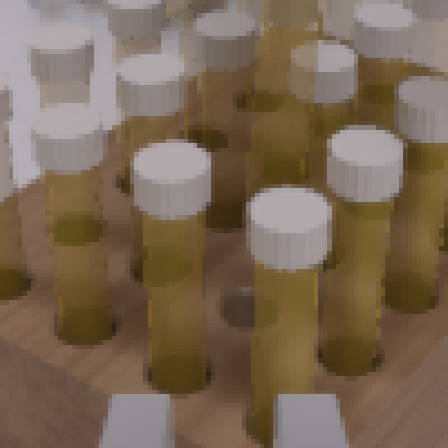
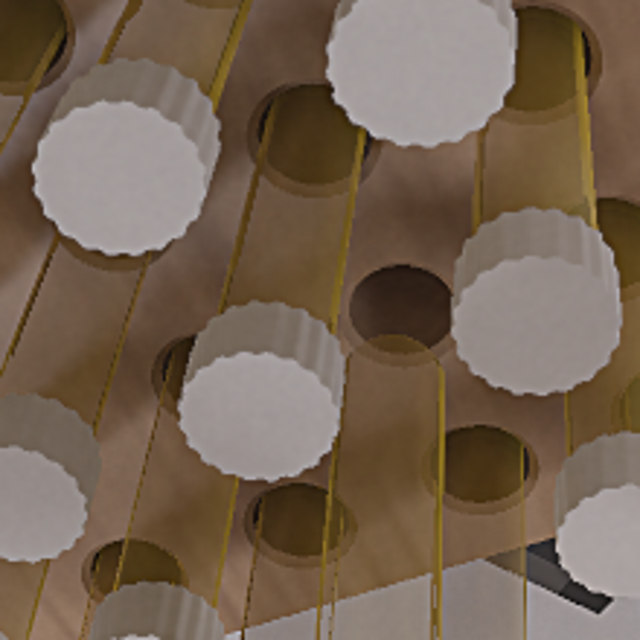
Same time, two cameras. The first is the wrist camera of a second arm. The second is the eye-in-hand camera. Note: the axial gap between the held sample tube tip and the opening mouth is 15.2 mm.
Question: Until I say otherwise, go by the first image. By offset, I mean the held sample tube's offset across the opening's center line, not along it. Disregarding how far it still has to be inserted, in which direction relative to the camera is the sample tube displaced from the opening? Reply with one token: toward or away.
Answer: away
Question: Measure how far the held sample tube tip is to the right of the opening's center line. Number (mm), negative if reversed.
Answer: +3.2
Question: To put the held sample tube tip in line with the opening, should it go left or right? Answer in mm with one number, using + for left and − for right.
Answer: +3.2
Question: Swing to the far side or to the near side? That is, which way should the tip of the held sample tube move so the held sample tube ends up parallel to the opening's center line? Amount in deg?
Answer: far side, 1 degree
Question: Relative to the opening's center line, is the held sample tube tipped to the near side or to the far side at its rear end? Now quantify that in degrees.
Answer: far side, 1 degree
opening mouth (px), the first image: [250, 307]
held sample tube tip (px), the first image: [269, 232]
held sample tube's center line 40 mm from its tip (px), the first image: [289, 24]
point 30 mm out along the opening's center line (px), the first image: [252, 167]
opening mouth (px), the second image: [401, 315]
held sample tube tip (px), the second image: [392, 374]
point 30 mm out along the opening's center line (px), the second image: [385, 515]
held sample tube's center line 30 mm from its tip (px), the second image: [380, 591]
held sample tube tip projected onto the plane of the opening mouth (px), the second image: [401, 282]
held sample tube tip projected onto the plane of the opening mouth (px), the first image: [268, 300]
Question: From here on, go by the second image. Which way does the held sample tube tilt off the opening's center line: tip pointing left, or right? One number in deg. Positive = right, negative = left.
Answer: -1
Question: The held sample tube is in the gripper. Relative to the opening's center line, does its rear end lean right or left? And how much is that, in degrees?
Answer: right, 1 degree
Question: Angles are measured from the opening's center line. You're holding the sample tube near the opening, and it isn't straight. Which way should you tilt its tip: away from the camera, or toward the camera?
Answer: toward
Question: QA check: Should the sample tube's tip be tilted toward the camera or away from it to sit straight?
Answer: The tip should be tilted 3° toward the camera.
